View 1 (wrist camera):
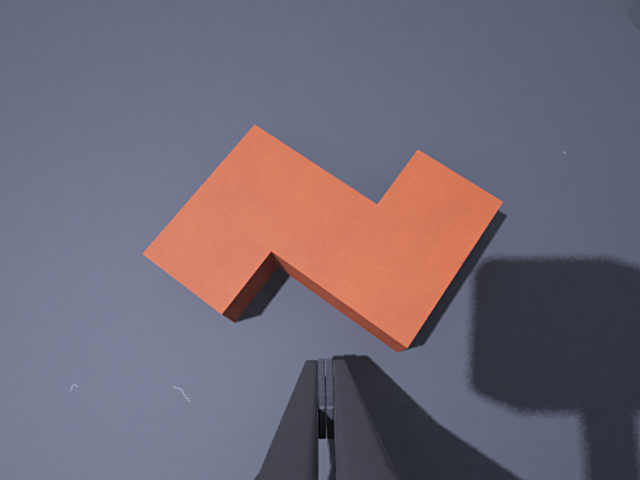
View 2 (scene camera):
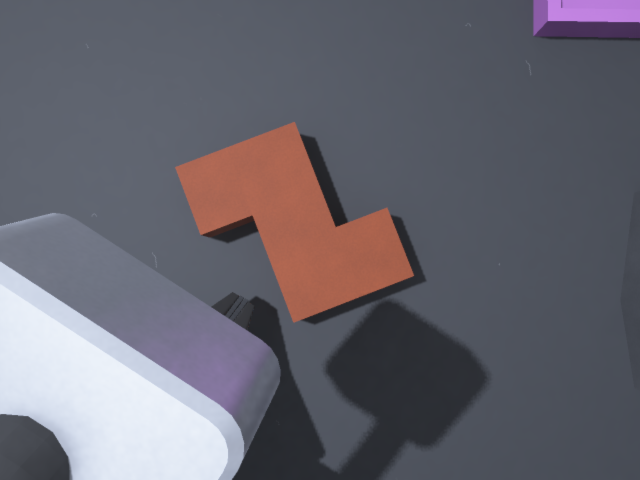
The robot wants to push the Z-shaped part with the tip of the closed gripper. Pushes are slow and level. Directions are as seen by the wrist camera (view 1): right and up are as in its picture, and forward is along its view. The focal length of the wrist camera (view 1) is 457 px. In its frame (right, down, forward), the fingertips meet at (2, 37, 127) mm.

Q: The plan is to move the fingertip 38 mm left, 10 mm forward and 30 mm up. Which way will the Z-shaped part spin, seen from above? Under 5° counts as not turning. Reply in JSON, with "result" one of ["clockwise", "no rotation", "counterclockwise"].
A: {"result": "clockwise"}

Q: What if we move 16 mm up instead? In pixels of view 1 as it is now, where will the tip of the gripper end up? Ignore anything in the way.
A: (325, 316)
